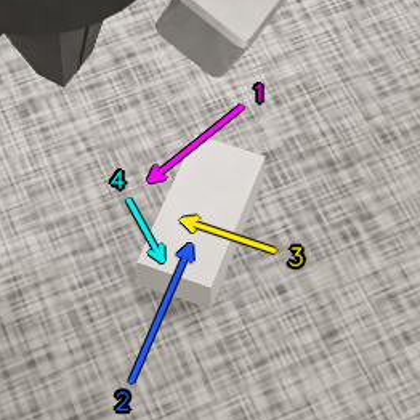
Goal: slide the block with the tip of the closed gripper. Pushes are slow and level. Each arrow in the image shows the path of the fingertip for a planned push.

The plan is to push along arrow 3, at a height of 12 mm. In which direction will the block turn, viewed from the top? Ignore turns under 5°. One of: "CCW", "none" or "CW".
CW
